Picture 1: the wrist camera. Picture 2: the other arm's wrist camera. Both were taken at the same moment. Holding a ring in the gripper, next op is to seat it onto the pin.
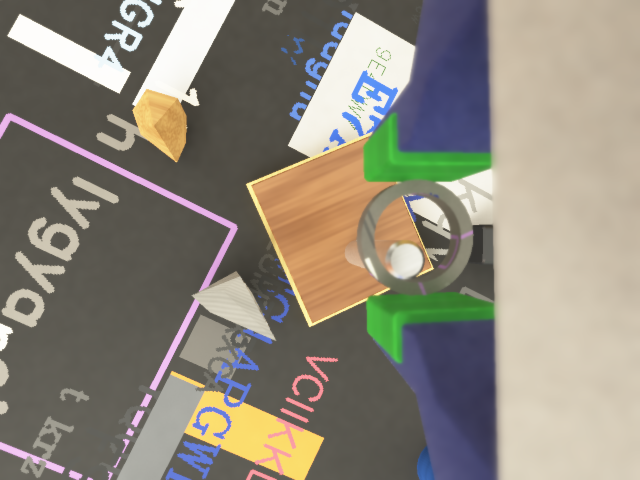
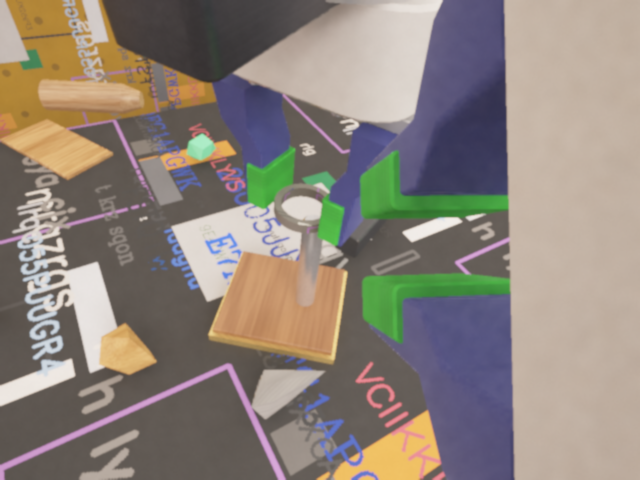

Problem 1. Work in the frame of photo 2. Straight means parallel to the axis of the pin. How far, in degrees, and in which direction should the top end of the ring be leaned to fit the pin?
3° to the left
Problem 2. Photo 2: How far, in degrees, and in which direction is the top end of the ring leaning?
3° to the right
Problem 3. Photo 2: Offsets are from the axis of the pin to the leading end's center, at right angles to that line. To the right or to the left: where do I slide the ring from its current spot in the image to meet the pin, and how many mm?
To the right, 5.2 mm
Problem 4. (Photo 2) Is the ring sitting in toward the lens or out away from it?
out
